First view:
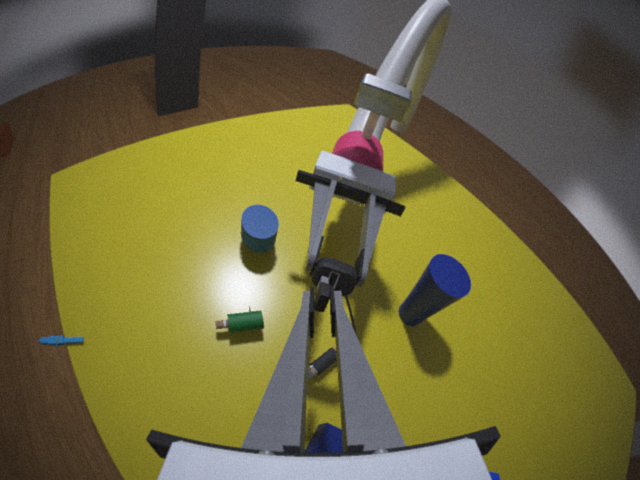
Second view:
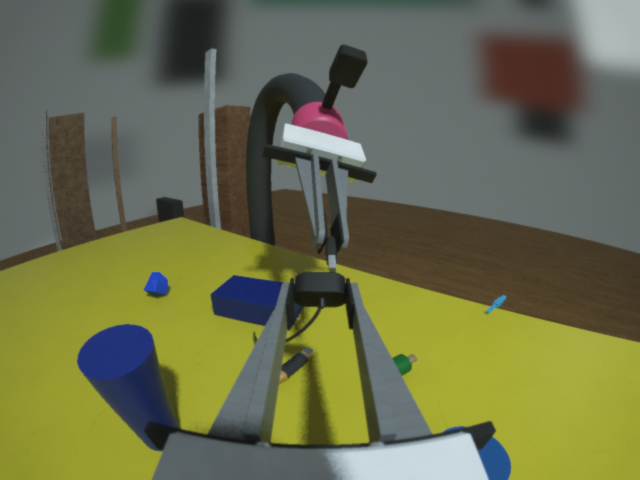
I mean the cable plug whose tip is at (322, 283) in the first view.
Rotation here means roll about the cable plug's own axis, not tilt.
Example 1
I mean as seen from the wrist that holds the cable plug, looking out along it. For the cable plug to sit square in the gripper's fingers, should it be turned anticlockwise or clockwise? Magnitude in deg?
Anticlockwise, 20°

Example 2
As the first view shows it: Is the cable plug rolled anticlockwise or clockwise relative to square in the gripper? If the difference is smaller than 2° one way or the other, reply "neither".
Clockwise

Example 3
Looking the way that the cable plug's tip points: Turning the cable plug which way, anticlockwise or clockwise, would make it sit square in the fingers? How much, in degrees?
Anticlockwise, 20°
